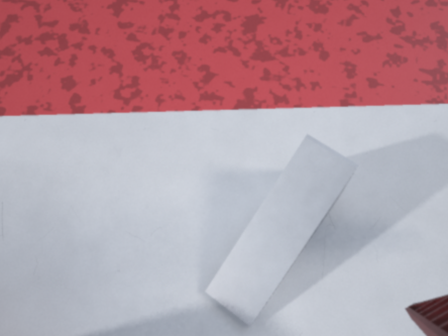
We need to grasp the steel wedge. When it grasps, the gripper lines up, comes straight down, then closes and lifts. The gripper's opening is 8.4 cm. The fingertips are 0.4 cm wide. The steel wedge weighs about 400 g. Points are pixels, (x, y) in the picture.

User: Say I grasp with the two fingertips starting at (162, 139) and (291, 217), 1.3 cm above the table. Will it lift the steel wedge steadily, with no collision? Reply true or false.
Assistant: false
